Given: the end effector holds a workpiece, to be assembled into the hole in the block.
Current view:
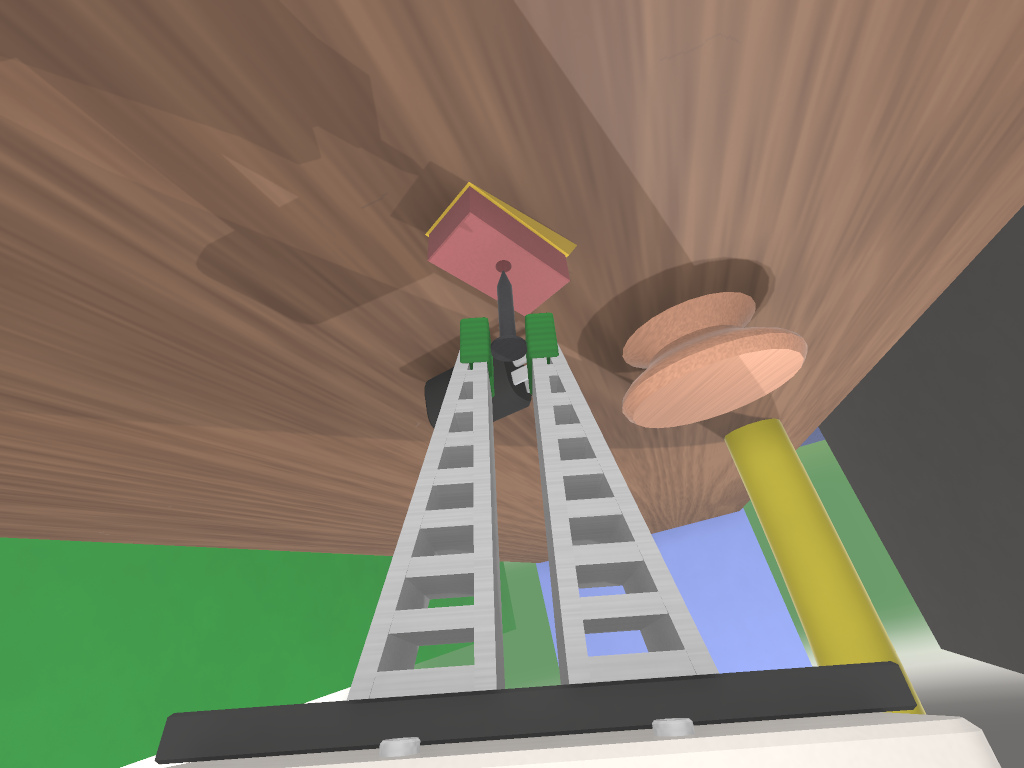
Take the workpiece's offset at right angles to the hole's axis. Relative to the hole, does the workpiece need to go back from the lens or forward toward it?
Back from the lens, 6 mm.
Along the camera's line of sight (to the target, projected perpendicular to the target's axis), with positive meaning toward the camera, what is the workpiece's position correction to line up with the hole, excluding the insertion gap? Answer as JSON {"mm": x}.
{"mm": -6}
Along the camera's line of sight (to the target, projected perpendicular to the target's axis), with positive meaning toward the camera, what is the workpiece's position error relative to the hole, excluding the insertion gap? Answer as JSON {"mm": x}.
{"mm": 6}
